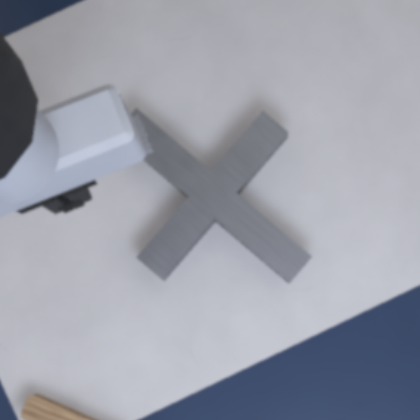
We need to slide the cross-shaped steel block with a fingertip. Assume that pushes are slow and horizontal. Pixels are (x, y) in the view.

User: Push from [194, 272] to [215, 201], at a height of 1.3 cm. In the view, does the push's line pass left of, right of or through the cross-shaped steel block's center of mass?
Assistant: Through it

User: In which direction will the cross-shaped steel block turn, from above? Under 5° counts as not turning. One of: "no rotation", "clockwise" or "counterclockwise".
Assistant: no rotation
